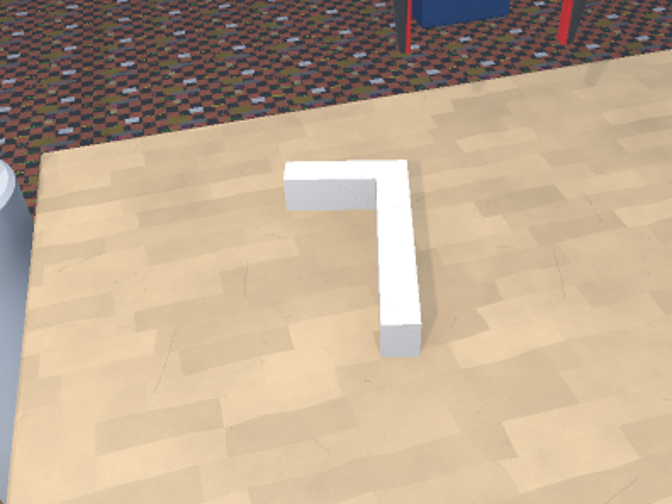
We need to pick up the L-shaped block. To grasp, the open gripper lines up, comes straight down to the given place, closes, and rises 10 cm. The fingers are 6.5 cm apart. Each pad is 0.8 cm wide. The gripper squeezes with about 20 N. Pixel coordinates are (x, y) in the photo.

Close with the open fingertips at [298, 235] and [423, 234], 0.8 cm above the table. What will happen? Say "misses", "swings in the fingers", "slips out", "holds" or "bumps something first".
holds
